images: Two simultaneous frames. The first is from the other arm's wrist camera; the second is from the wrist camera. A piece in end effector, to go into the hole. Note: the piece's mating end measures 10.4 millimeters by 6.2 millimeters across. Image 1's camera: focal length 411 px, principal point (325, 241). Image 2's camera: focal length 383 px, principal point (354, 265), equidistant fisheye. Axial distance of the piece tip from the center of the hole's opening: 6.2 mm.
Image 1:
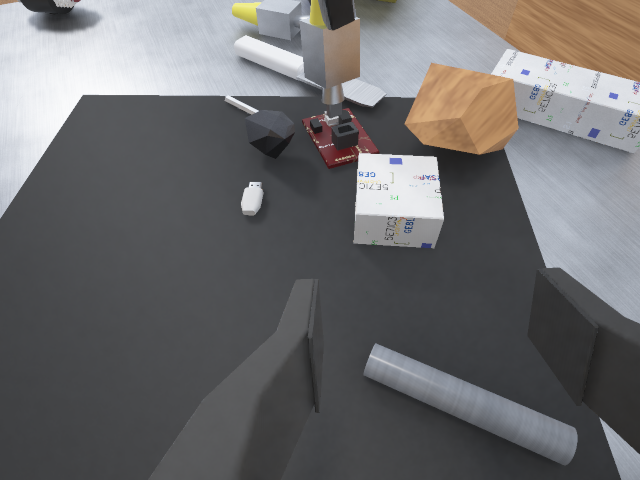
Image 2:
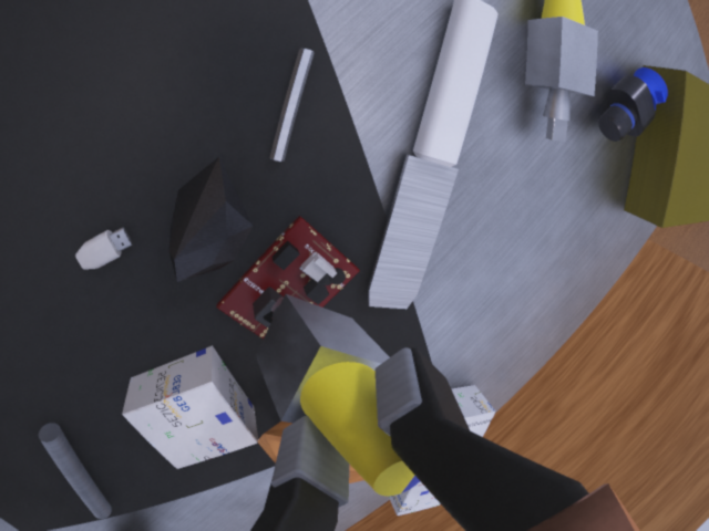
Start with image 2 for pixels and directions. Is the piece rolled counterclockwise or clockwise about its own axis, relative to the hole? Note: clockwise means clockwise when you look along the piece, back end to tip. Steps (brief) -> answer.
Across its tip, its midline runs from (282, 313) to (288, 299)
Matched to the hole, that would run from (280, 312) to (290, 300)
So it's rolled about 15° counterclockwise
Answer: Counterclockwise

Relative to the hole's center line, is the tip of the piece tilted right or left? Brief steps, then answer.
Tip at (285, 306)
50 mm back along its center line: (331, 378)
If it were straight, that would be at (310, 396)
The difference has a component of 24.5 px right
At about 3.59 px/mm, that's 24.5 / 3.59 = 6.8 mm
Its back end leans asin(6.8 / 50) = 8° that way, so its tip points left
Answer: Left

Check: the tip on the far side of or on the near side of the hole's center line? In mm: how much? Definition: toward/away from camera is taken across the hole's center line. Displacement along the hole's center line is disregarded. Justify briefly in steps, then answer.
Image 2: tip at (285, 306), hole at (277, 319)
Image 1: tip at (333, 114), hole at (345, 128)
Let g be the gap along the axis, d the offset away from image 2's camera, and s the offset to the right in image 2
s ≈ 4.5 mm
In image 2 it looks -4.2 mm out along the axis: 0.55 g + 0.83 d - 0.02 s = -4.2
In image 1 it looks 8.8 mm out along the axis: 0.79 g - 0.13 d + 0.59 s = 8.8
Solving: g = 6.3 mm, d = -9.1 mm
Answer: 9.1 mm to the near side
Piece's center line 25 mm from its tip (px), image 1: (332, 77)
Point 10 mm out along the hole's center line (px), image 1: (345, 116)
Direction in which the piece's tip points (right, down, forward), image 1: [0.06, 0.72, 0.69]
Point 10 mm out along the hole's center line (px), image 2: (280, 333)
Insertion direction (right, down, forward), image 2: [-0.29, -0.42, 0.86]
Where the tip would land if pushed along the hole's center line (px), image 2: (283, 298)
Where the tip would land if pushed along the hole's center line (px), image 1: (333, 122)

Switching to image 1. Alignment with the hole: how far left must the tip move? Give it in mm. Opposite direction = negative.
-7.8

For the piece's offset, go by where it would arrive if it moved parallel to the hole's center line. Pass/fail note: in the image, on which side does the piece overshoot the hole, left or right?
Left
